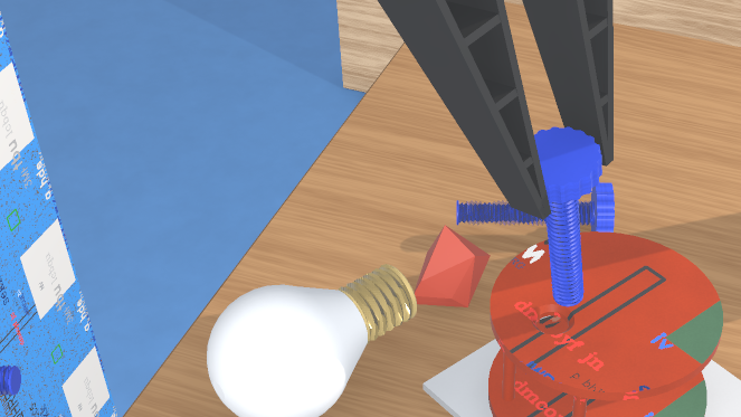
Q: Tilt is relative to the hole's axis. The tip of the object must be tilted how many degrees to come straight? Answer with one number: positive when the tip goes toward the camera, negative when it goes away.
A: +7.0°
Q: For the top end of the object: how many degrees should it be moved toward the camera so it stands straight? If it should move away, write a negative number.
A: -7.0°
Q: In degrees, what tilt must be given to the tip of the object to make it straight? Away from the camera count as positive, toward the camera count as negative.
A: -7.0°
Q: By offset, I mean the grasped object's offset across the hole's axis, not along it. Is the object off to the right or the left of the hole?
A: It's off to the right.
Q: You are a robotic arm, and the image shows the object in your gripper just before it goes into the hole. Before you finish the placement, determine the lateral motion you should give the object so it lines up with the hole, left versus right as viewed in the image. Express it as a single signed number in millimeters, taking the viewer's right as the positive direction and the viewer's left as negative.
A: -5 mm
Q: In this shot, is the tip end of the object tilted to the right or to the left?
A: It's tilted to the right.
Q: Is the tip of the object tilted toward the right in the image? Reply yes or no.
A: yes
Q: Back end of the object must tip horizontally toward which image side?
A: Right
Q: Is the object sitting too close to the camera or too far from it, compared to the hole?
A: Too far
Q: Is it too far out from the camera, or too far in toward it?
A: Too far out from the camera, 6 mm.
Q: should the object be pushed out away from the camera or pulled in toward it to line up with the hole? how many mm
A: pulled in toward the camera, 6 mm
